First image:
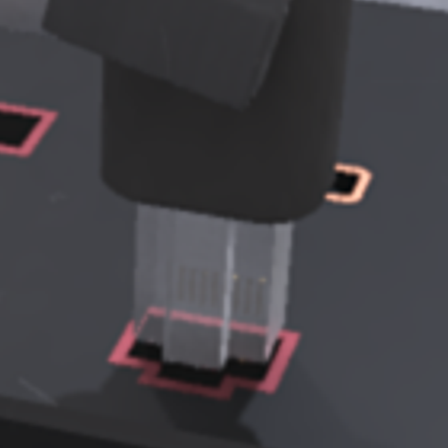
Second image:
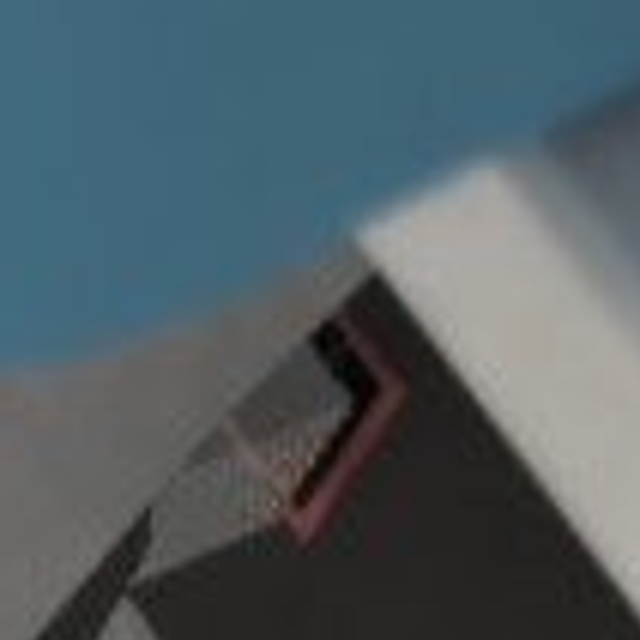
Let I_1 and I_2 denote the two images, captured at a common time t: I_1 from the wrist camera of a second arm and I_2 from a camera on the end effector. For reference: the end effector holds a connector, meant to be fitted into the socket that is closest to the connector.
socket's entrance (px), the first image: [205, 347]
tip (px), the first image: [208, 332]
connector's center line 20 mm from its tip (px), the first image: [221, 123]
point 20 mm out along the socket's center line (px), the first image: [216, 141]
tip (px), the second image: [281, 414]
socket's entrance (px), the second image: [303, 401]
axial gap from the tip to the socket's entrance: 0.0015 m
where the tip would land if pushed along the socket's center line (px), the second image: [303, 405]
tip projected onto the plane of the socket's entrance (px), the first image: [207, 347]
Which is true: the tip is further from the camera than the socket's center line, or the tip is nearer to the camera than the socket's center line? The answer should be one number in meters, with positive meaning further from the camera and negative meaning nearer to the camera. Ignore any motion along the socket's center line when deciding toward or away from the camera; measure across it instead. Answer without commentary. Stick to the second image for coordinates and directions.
0.0001
